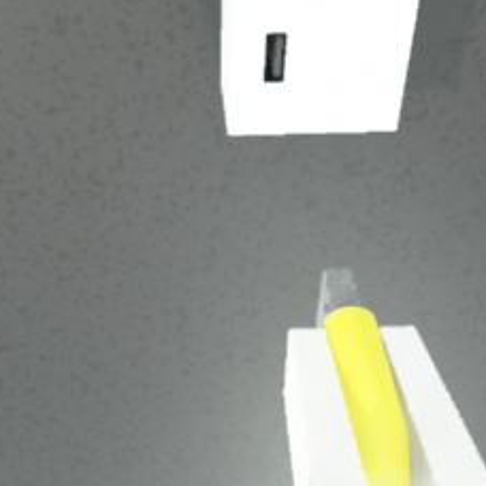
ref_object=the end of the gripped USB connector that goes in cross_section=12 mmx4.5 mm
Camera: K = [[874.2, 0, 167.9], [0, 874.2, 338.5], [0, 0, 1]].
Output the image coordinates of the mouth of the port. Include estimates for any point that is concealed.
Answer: [275, 58]
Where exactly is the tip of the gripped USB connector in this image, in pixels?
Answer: [332, 297]
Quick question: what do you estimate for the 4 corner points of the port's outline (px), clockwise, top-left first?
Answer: [266, 33], [287, 32], [283, 82], [263, 82]
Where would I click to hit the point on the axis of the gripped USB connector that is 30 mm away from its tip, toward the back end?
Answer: [365, 435]
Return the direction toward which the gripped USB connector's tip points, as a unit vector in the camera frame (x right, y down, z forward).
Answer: [-0.01, -0.67, 0.74]
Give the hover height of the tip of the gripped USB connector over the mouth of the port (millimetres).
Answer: 89.8 mm
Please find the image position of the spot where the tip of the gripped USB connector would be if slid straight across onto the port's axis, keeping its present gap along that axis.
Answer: [333, 297]
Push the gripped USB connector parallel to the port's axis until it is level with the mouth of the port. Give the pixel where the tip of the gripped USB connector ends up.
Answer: [274, 57]
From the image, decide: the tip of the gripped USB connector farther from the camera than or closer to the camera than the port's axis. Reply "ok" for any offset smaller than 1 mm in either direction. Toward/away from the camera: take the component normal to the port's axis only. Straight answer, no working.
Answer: ok
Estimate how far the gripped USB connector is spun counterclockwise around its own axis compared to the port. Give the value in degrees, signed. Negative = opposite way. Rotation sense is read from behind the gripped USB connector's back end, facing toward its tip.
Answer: 0
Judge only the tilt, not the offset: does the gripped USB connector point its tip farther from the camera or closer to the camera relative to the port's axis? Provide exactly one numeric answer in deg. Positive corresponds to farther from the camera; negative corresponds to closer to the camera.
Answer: 0
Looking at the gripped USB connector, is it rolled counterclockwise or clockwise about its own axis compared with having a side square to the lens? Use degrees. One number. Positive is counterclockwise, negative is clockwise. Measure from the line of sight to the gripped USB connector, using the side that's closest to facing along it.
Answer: -16
